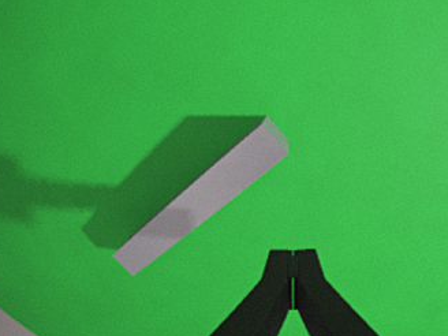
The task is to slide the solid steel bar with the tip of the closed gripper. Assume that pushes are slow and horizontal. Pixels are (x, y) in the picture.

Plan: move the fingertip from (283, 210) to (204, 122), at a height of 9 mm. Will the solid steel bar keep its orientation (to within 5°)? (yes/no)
no
